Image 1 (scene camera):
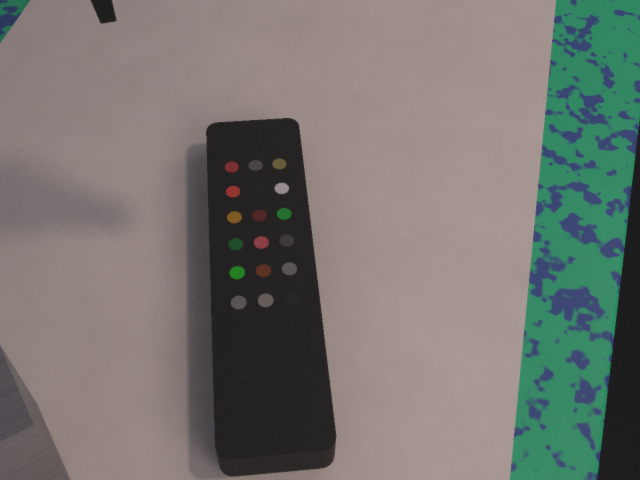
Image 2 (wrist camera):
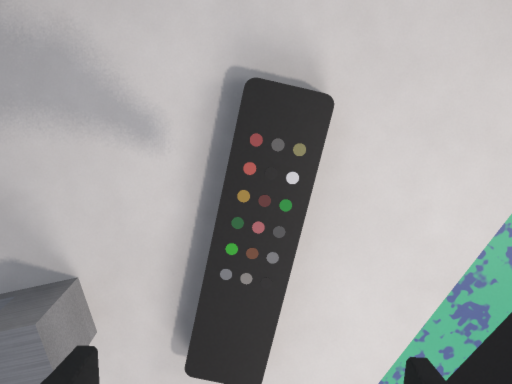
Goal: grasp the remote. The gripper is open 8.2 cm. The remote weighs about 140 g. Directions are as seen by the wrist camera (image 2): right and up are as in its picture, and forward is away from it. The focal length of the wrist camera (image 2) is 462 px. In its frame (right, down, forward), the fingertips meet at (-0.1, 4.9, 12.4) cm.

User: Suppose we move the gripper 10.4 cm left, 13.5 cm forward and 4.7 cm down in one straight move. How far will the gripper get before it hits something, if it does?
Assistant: About 15.3 cm

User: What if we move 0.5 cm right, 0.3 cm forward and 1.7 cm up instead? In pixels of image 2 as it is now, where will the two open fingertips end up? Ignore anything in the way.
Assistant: (119, 302) and (416, 312)

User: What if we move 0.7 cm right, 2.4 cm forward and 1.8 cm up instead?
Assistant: (147, 284) and (403, 293)

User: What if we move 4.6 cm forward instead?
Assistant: (141, 320) and (363, 328)

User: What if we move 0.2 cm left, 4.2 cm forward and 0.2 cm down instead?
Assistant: (132, 330) and (360, 338)
